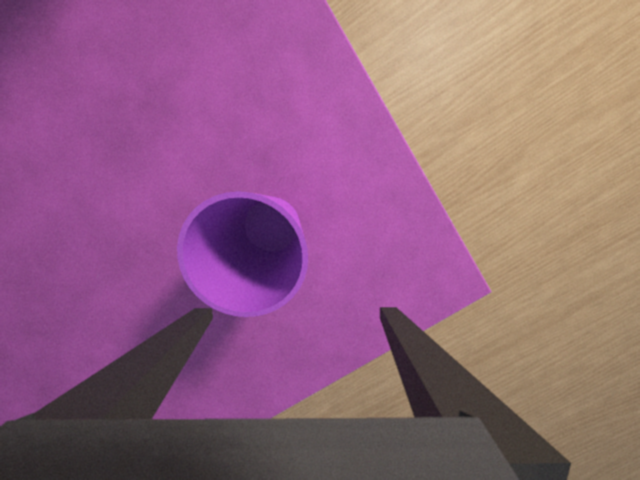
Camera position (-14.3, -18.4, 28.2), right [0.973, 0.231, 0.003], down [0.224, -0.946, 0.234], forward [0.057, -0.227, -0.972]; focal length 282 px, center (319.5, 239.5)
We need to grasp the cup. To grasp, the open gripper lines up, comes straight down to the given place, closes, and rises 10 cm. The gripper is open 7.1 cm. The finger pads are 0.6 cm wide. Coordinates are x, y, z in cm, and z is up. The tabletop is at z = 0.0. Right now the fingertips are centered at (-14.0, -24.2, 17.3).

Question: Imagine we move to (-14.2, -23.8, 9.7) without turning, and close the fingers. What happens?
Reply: It's held firmly, and lifts cleanly.
